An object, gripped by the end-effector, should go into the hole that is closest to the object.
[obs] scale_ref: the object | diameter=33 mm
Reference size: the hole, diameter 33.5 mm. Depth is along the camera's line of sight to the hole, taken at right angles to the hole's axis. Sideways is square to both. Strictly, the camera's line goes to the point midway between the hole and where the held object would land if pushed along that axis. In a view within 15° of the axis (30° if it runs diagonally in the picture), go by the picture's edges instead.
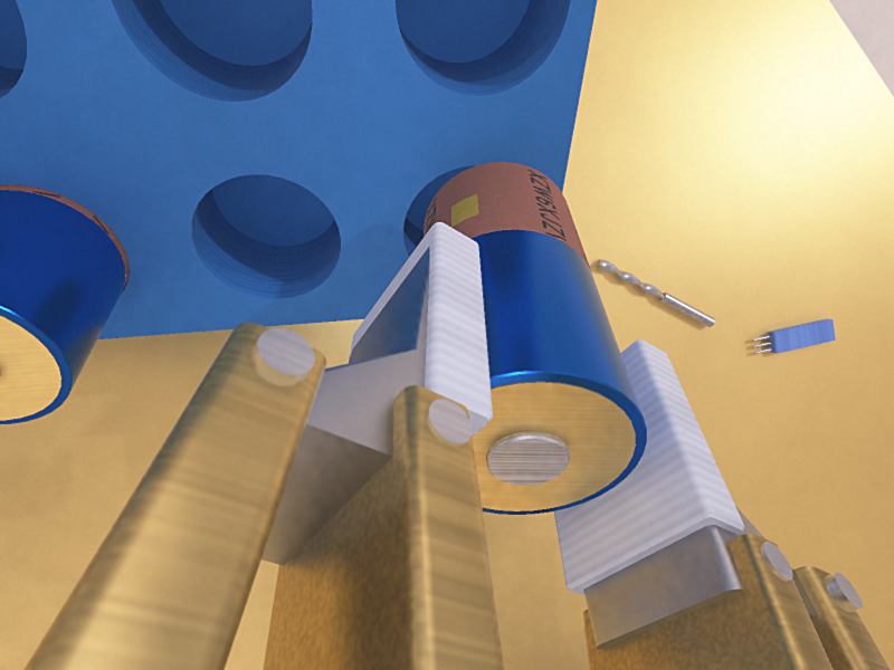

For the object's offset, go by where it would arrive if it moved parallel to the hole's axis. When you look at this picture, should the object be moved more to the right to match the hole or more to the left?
left

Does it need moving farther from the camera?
Yes.

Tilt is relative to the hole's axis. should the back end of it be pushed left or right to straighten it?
right

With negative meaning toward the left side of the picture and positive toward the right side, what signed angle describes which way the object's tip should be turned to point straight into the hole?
-8°
